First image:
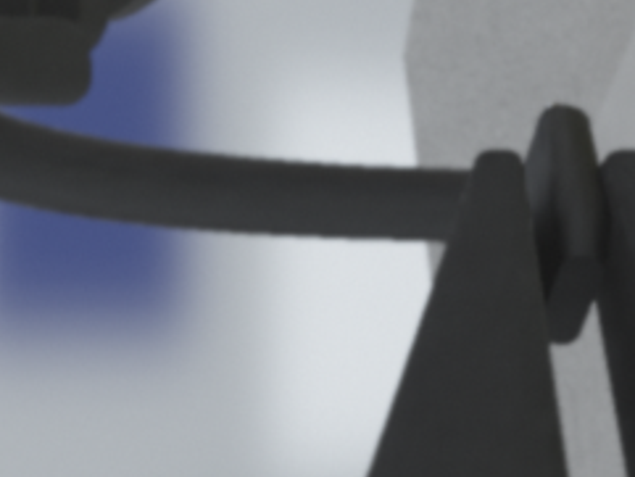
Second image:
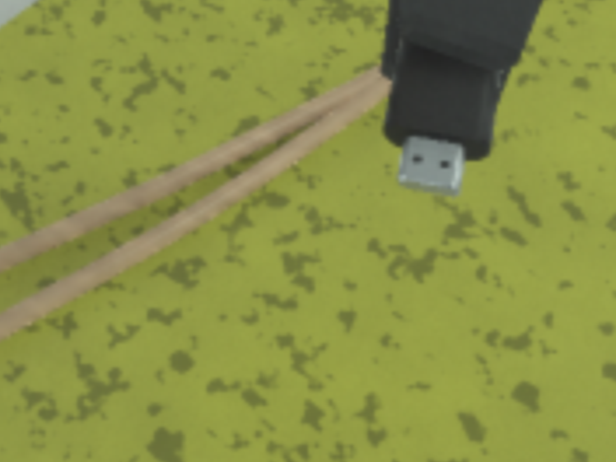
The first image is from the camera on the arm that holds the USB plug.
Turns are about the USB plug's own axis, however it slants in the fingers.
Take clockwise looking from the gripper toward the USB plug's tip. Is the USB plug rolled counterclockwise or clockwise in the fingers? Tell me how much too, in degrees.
14° clockwise
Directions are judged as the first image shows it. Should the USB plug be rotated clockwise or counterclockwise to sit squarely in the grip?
counterclockwise
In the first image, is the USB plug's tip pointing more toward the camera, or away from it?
away
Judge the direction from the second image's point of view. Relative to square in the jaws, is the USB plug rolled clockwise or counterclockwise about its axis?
counterclockwise
